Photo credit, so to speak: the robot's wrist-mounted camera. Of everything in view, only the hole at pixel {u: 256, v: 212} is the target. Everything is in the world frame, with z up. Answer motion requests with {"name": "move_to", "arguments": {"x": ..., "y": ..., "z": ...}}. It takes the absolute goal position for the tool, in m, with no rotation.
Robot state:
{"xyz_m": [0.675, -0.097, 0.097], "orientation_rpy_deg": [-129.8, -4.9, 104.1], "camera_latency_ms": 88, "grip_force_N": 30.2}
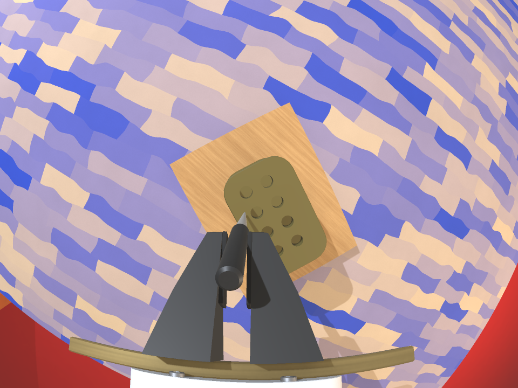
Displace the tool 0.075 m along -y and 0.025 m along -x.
{"name": "move_to", "arguments": {"x": 0.650, "y": -0.172, "z": 0.097}}

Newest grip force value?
30.2 N
